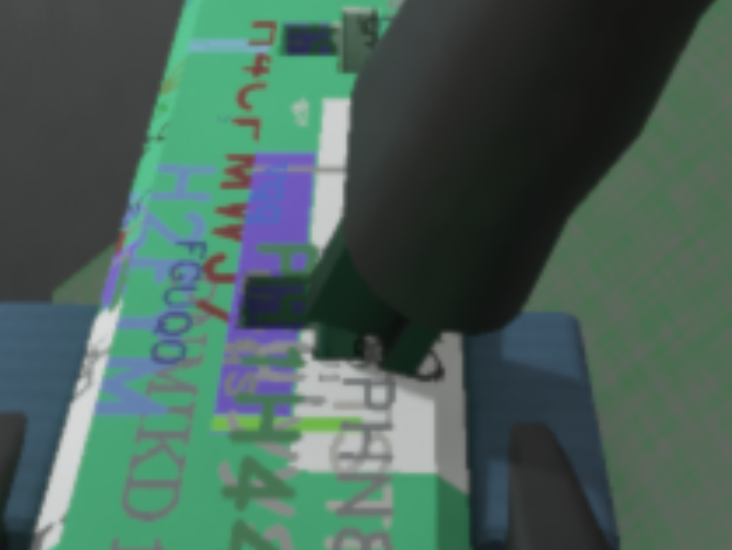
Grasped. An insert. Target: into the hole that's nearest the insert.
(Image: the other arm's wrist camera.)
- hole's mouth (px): (305, 300)
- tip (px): (359, 313)
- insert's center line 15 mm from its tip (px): (439, 174)
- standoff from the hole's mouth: 1.7 mm
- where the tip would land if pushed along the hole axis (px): (359, 329)
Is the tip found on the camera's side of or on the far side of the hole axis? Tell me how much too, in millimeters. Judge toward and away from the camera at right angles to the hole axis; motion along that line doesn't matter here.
2.6 mm to the camera's side
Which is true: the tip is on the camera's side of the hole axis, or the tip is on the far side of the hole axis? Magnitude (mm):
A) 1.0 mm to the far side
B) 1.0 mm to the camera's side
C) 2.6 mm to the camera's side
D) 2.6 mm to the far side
C
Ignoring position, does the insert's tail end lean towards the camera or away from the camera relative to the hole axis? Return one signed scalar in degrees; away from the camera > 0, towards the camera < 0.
-4.2
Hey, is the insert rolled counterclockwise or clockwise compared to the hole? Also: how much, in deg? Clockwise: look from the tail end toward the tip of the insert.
0.2 degrees counterclockwise
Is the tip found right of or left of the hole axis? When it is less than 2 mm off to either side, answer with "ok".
right
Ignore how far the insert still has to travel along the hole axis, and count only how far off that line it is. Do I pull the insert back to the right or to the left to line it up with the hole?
left
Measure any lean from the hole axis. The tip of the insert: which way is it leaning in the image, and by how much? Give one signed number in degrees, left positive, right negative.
20.5°
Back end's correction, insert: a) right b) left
b
